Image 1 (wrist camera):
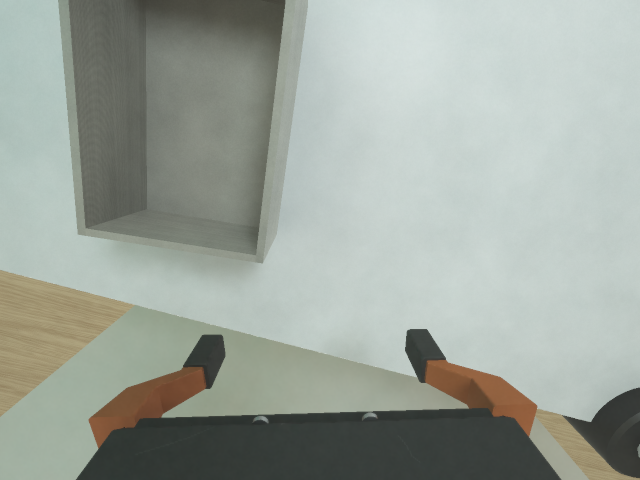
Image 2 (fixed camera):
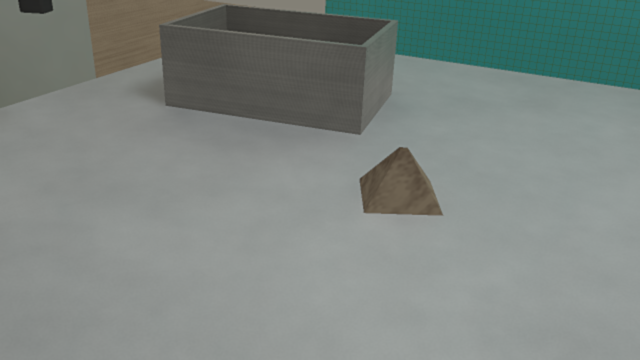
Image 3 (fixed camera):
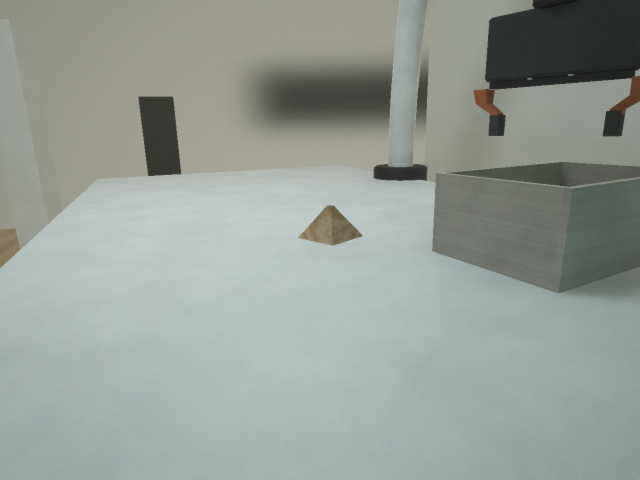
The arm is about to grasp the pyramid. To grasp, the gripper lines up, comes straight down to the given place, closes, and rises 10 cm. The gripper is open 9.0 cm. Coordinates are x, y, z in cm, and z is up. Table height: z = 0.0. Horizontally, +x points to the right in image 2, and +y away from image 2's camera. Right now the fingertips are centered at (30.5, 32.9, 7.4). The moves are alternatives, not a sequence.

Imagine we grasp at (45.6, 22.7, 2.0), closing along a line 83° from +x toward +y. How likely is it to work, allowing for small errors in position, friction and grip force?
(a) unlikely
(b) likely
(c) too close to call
a

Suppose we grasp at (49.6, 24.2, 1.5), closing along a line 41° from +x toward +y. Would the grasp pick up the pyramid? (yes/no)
no

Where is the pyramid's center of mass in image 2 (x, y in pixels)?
(400, 183)
